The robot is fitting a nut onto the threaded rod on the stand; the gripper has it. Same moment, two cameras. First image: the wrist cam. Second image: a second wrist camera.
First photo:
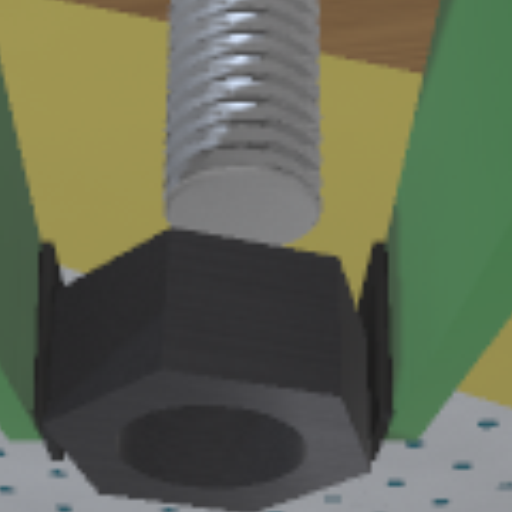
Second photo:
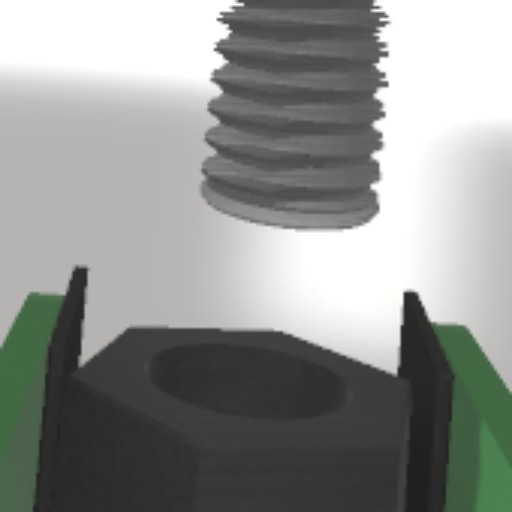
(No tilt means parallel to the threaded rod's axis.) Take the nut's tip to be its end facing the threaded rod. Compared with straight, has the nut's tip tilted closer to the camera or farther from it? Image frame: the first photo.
Farther from the camera.
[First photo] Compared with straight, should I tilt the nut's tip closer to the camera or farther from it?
Closer to the camera.
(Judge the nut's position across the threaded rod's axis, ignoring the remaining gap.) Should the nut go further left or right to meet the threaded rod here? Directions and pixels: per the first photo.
right
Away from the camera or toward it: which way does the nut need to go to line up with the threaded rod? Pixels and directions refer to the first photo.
away
